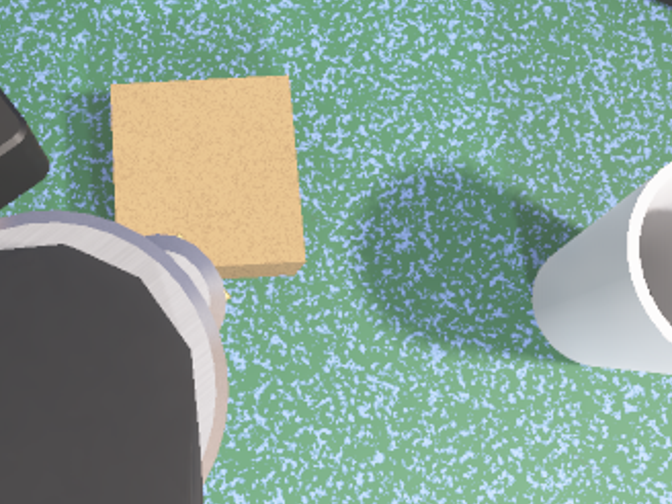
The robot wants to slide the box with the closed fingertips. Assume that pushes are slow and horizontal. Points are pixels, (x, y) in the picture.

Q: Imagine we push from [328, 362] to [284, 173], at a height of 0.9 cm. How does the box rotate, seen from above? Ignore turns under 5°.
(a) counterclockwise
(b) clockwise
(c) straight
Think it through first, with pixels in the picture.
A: In the picture, it goes mostly up.
The center of mass is at [204, 181]. Projected to the push's height, it's at [203, 186].
The push's line passes right of the center of mass.
Pushing up, right of the center of mass, turns it counterclockwise.
Answer: a
